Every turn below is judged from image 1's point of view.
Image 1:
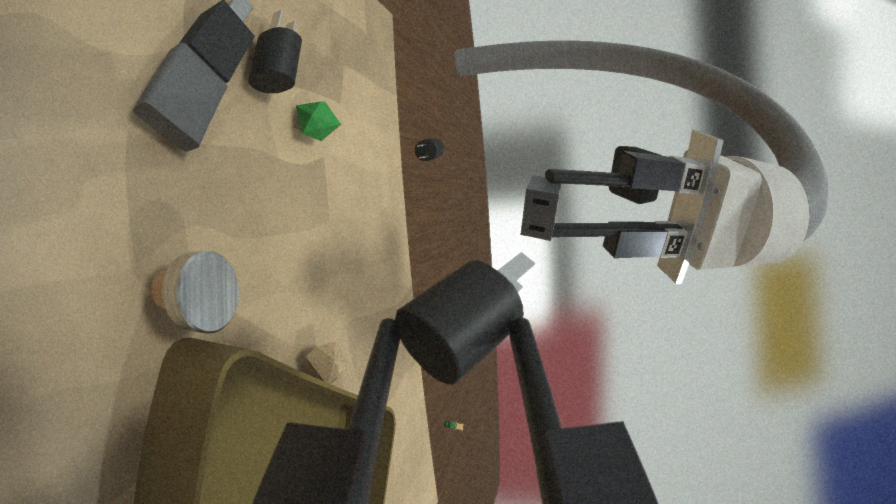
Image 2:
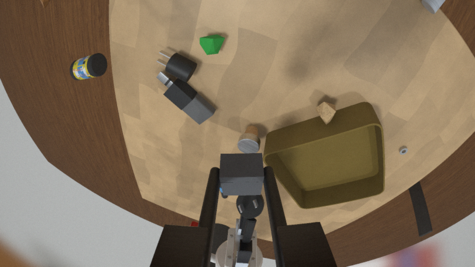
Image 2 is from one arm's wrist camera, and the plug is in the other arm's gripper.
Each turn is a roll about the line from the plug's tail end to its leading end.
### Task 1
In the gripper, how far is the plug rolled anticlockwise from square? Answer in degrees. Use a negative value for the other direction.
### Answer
-15

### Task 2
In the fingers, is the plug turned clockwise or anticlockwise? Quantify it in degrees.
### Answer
15° clockwise
